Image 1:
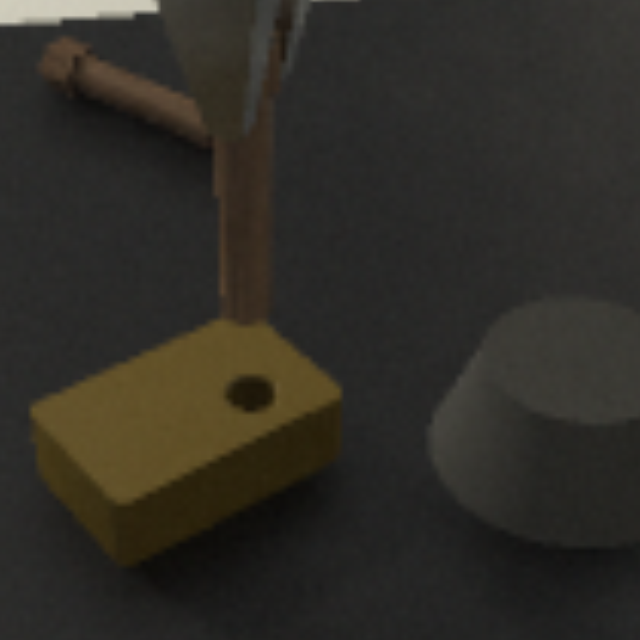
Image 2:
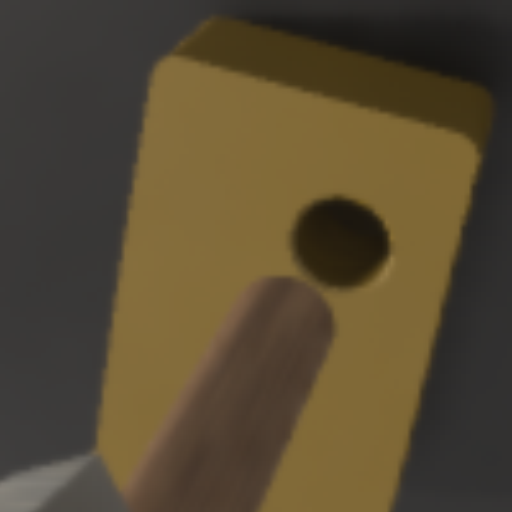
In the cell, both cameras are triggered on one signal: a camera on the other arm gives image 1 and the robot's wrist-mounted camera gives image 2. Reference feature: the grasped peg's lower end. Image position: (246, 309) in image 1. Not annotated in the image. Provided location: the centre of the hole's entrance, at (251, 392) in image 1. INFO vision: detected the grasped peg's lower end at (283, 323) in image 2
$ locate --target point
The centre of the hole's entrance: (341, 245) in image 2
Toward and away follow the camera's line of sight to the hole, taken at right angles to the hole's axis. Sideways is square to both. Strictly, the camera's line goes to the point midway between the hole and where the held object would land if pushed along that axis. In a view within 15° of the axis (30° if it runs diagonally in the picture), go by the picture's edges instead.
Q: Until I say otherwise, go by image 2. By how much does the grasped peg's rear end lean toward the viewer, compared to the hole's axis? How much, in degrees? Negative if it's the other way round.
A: 0
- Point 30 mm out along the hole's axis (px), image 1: (250, 265)
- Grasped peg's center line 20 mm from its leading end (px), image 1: (244, 219)
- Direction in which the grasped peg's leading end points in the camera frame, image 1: [0.04, 0.77, 0.64]
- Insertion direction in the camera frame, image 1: [0.04, 0.77, 0.63]
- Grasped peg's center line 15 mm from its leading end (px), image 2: (240, 405)
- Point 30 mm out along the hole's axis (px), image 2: (271, 387)
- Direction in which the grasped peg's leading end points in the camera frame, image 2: [0.03, -0.30, 0.95]
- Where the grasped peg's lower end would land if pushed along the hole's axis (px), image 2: (327, 241)
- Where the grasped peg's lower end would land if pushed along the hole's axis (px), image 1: (247, 388)
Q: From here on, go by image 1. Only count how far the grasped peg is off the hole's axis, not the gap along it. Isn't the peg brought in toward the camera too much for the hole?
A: No
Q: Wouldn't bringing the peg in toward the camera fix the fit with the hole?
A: Yes
